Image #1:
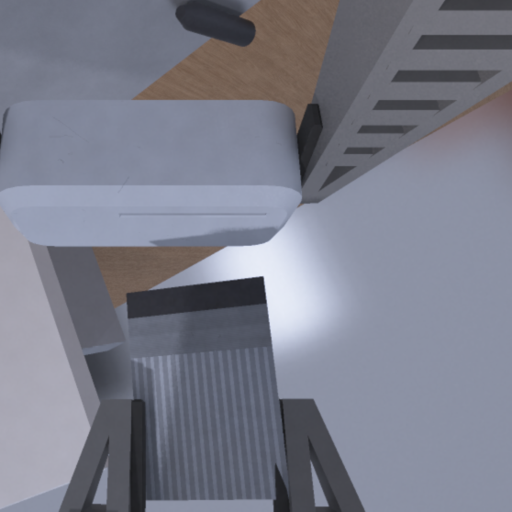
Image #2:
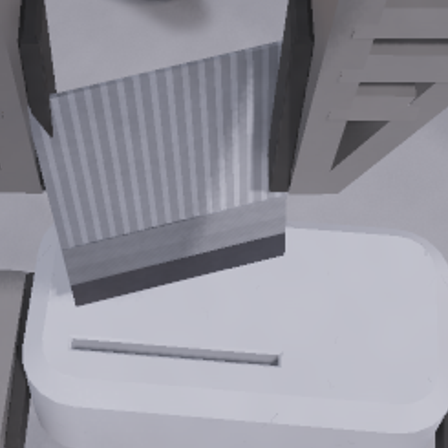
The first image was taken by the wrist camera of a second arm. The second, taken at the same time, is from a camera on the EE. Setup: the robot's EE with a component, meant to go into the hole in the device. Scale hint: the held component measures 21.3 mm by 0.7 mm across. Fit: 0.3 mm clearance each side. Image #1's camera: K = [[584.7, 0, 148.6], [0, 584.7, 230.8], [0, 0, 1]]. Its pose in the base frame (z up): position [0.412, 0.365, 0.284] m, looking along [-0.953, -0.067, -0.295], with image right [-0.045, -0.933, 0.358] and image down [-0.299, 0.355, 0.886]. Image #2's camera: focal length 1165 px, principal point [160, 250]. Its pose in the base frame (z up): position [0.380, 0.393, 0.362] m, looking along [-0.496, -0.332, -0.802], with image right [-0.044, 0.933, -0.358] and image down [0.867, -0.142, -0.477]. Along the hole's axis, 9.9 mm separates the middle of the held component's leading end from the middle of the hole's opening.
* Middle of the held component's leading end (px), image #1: [192, 285]
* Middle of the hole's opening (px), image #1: [193, 215]
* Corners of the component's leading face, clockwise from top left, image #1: [127, 292], [261, 276], [262, 276], [128, 293]
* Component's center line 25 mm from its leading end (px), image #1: [209, 461]
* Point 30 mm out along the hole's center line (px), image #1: [199, 426]
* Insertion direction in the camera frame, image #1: [0.00, -0.95, 0.31]
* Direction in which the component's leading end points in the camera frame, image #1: [-0.08, -0.97, 0.24]
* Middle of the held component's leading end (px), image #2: [180, 278]
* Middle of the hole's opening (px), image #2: [174, 350]
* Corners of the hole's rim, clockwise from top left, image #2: [72, 337], [279, 354], [278, 364], [70, 347]
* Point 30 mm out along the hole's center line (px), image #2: [178, 200]
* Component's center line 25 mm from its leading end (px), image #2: [162, 113]
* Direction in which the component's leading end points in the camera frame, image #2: [0.07, 0.55, 0.83]
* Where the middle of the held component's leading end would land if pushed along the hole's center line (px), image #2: [178, 321]
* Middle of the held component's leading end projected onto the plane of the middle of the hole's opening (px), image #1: [191, 223]
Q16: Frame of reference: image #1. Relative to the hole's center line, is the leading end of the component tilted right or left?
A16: Left
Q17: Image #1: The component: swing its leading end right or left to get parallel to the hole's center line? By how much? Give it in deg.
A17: Right, 4°
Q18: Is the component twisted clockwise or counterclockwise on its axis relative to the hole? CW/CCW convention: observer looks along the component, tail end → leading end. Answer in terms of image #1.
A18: Counterclockwise
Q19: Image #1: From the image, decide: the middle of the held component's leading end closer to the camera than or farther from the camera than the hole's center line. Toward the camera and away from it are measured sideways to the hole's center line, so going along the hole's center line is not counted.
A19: Farther
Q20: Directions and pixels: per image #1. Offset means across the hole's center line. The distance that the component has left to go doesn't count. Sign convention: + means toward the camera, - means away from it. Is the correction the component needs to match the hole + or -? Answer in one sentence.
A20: The correction is +.
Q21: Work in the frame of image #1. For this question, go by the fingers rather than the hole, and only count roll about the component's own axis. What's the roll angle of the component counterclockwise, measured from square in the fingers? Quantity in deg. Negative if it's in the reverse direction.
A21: 14
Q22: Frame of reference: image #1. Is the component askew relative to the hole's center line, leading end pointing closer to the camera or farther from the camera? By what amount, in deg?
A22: Closer, 5°
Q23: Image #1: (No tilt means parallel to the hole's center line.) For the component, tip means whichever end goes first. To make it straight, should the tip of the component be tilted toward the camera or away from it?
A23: The tip should be tilted 5° away from the camera.
